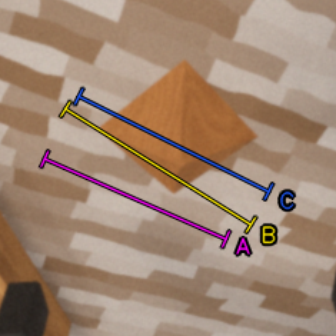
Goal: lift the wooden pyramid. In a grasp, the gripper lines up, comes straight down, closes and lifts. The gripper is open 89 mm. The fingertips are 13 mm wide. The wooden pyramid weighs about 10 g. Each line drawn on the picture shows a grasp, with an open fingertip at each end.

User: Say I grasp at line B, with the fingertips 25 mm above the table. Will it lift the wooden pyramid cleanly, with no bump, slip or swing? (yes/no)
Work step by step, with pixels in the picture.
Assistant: Open fingertips: (65, 109) and (250, 224)
Way in: clear.
Between the pads: nothing. They close 4 mm short of it.
Answer: no
